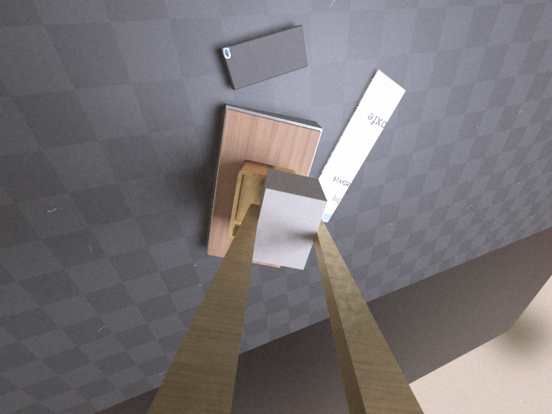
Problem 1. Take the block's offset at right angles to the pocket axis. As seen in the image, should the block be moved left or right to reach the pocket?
Left

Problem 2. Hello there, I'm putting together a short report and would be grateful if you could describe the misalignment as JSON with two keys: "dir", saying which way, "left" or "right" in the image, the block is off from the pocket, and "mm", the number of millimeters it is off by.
{"dir": "right", "mm": 14.2}

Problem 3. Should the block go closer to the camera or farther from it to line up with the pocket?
Farther

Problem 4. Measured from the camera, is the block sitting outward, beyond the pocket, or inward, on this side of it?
Inward

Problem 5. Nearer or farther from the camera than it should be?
nearer
